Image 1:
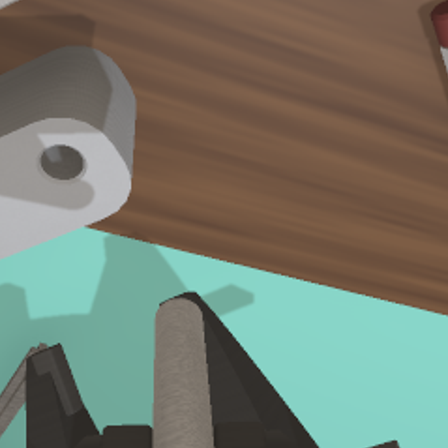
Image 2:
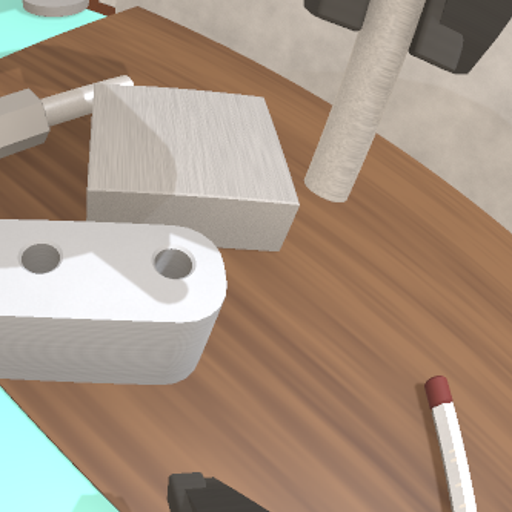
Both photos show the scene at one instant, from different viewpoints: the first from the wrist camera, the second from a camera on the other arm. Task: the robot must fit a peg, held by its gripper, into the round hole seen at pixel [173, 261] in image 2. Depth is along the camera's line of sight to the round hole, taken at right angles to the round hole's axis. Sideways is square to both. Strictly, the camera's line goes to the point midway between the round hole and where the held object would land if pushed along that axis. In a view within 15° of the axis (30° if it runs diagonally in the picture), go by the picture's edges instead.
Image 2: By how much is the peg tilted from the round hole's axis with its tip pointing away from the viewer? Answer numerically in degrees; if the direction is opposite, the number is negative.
-15
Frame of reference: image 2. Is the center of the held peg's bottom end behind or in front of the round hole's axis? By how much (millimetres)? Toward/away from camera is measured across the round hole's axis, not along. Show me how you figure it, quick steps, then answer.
Image 2: tip at (325, 189), round hole at (173, 261)
Image 1: tip at (178, 319), round hole at (61, 165)
Let g be the gap along the axis, d the offset away from image 2's camera, and s the offset to the right in image 2
s ≈ 25.9 mm
In image 2 it looks 19.8 mm out along the axis: 0.64 g + 0.76 d - 0.12 s = 19.8
In image 1 it looks 23.8 mm out along the axis: 0.6 g - 0.76 d - 0.25 s = 23.8
Solving: g = 42.9 mm, d = -6.0 mm
=> in front, 6.0 mm
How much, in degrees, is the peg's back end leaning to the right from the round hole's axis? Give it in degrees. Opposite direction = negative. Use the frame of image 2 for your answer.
1
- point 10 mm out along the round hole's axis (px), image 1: (56, 192)
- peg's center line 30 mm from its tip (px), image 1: (182, 434)
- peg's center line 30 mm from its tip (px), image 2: (384, 38)
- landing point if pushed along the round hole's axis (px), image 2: (263, 315)
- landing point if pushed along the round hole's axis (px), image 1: (176, 179)
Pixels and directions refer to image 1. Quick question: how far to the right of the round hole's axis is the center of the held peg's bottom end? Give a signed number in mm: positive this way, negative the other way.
26.6
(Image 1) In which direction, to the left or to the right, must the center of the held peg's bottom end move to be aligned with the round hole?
left
